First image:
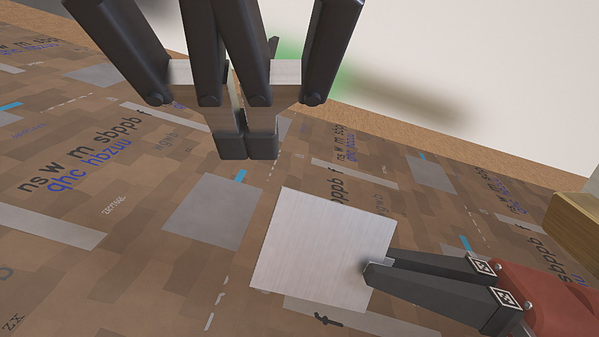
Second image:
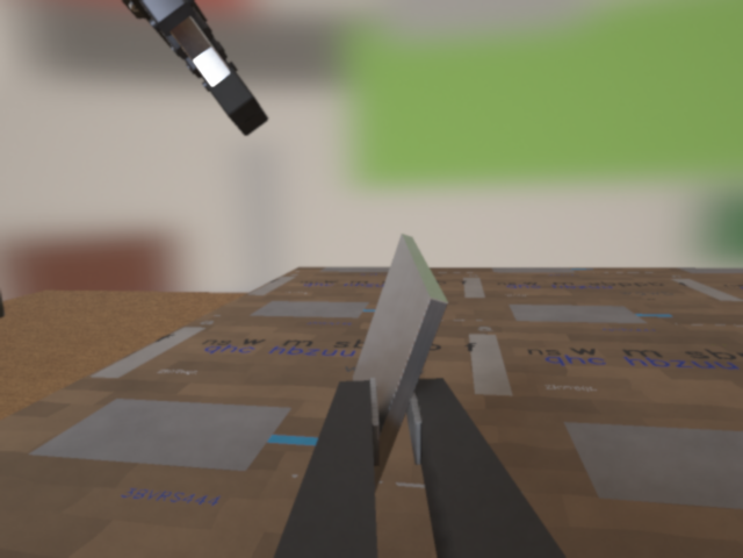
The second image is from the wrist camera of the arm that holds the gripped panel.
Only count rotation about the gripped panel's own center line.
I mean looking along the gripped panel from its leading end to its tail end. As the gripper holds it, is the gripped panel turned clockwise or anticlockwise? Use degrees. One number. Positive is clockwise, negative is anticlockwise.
-19

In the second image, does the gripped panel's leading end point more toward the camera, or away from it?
away

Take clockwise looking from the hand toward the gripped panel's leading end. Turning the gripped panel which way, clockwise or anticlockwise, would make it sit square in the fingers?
anticlockwise
